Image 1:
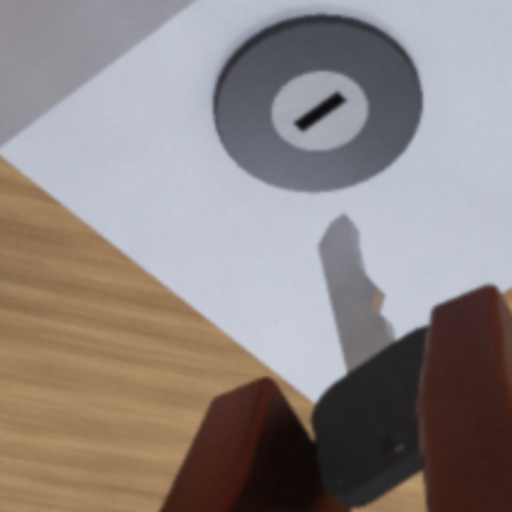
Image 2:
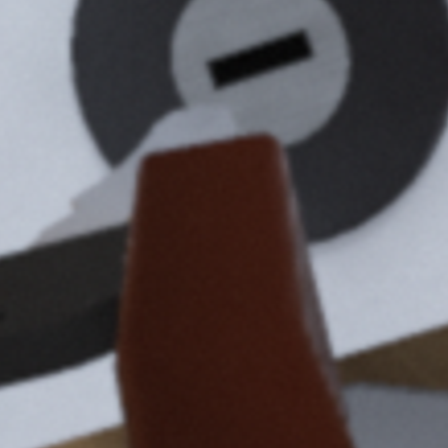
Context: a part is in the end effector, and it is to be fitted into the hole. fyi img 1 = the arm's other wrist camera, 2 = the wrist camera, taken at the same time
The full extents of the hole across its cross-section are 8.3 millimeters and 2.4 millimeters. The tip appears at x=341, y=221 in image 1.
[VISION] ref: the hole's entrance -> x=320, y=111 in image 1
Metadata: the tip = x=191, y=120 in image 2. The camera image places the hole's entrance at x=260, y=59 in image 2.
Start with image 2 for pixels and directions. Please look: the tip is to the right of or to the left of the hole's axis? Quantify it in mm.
0 mm

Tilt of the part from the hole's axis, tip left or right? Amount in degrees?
3 degrees right

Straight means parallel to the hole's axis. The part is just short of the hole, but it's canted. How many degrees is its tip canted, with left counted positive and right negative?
-3°

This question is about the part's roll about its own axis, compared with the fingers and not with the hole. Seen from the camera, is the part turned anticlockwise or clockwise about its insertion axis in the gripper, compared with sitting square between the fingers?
Anticlockwise

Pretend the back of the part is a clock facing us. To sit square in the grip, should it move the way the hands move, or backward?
It should move the way the hands move, 7°.

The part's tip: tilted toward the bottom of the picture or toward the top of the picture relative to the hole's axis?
Up
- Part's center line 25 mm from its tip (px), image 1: x=369, y=331
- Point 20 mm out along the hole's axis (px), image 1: x=337, y=197
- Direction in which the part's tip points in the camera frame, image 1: [-0.23, -0.62, 0.75]
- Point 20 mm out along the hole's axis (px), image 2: x=205, y=106
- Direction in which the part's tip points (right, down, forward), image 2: [0.22, -0.33, 0.92]
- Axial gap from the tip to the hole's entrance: 25 mm
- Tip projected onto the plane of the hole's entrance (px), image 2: x=261, y=59
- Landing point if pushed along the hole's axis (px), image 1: x=319, y=111
